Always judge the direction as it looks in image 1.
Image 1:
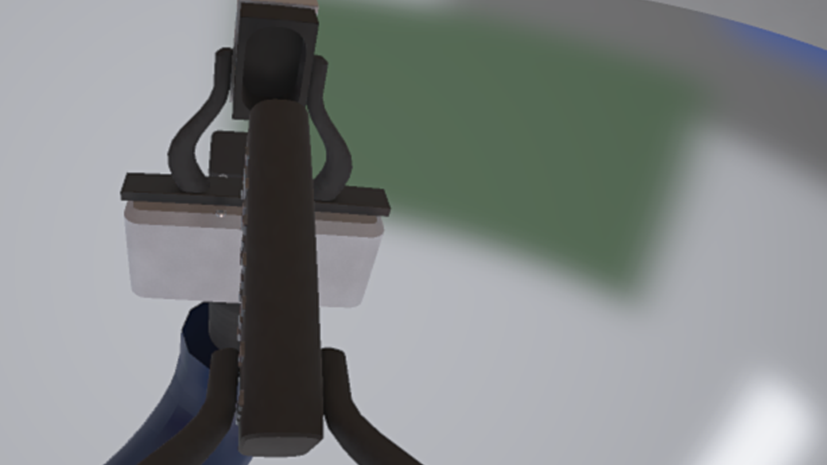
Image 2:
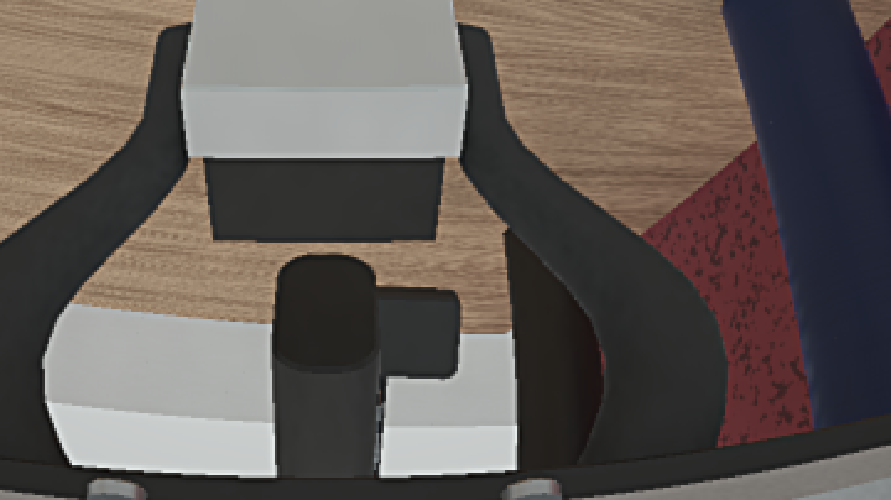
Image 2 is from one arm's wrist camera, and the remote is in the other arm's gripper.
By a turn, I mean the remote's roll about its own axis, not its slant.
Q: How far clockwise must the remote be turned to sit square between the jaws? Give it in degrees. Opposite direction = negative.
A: -7
